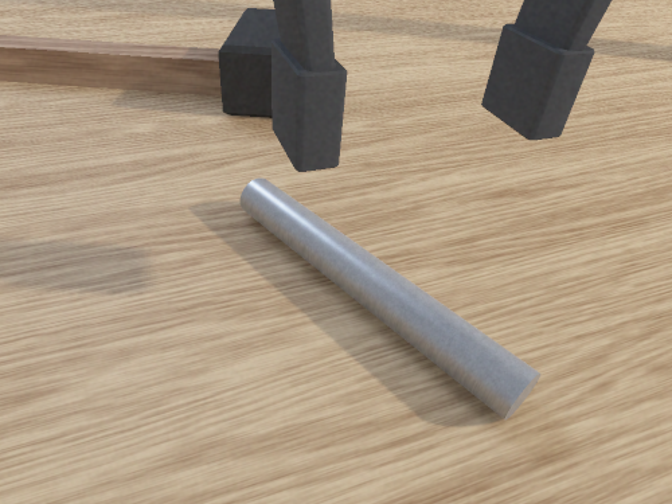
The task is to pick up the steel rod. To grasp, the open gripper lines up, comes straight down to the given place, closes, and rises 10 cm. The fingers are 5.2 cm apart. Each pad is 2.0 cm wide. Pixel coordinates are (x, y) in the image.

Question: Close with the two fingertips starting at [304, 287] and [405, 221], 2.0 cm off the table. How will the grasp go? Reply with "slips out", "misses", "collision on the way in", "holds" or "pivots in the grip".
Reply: misses
